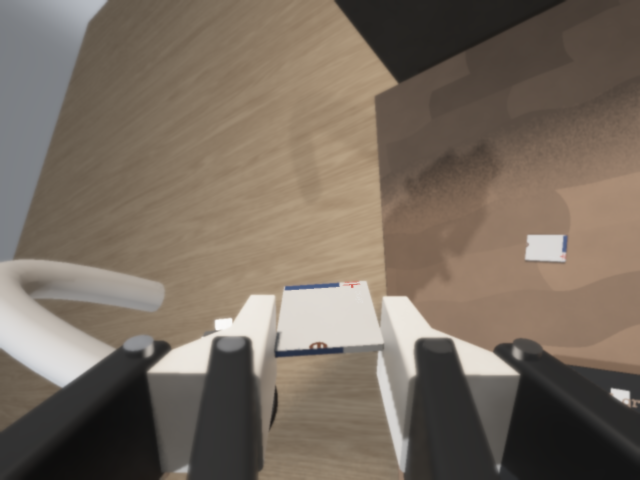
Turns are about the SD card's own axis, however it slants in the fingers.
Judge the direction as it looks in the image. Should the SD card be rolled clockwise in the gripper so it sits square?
yes
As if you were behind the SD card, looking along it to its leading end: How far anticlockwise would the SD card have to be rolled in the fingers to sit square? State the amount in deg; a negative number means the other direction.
-5
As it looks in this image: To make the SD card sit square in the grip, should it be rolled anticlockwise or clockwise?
clockwise
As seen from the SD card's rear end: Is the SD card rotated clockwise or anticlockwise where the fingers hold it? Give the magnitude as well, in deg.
anticlockwise, 5°
